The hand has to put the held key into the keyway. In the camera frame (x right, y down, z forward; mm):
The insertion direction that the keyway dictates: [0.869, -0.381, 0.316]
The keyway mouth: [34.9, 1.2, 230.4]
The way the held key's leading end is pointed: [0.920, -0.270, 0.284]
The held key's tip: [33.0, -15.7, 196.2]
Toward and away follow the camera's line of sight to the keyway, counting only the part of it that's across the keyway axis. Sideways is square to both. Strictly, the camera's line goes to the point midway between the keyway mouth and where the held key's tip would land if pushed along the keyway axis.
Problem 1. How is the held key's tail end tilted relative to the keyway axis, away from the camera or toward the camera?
Away

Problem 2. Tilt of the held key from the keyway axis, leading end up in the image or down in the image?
Down

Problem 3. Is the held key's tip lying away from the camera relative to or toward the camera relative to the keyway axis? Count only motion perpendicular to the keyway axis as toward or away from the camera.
Toward

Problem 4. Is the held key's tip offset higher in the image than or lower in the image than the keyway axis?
Higher
